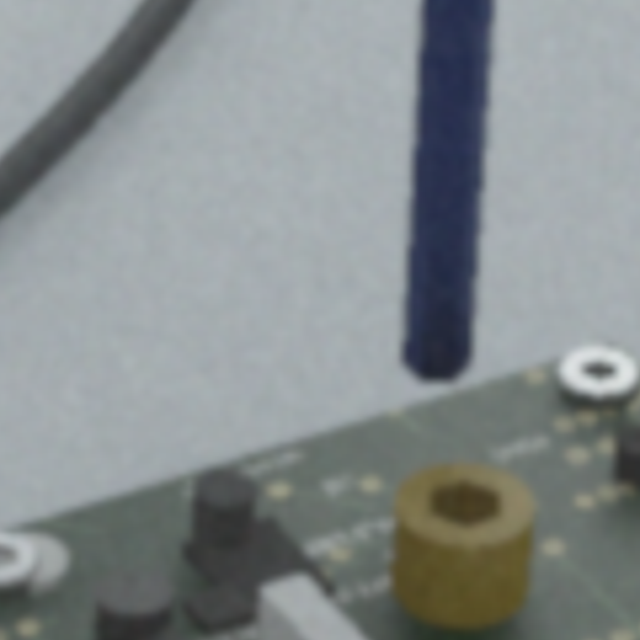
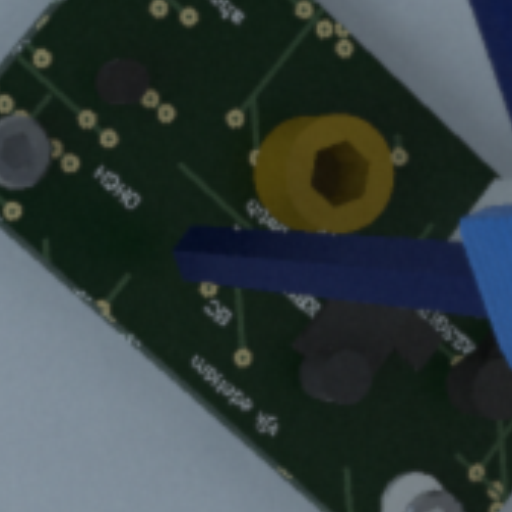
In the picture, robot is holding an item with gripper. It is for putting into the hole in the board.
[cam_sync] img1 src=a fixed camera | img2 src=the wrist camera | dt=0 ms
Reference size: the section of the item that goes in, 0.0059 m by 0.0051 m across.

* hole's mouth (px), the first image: (464, 503)
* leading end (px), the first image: (436, 367)
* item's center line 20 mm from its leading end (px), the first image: (448, 159)
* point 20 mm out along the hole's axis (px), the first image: (477, 293)
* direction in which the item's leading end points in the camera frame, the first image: [0.03, 0.79, 0.61]
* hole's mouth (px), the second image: (340, 173)
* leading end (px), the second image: (200, 254)
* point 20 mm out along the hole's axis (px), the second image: (431, 174)
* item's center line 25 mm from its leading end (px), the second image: (304, 264)
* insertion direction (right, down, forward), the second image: [-0.33, 0.00, 0.94]
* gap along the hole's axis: 1.6 mm
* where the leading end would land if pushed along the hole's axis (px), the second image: (194, 254)
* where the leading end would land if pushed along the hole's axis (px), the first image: (435, 384)

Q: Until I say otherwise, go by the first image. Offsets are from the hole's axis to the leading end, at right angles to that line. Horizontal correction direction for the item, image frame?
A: right

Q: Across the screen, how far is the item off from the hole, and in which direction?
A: 2.9 mm to the left

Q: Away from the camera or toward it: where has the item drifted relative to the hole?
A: Away from it

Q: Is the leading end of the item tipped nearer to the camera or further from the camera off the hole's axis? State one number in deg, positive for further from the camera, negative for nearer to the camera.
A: 0

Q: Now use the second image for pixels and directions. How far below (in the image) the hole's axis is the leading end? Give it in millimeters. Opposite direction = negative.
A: +8.1

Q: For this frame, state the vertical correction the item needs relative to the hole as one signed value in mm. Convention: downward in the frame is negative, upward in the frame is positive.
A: +8.1 mm
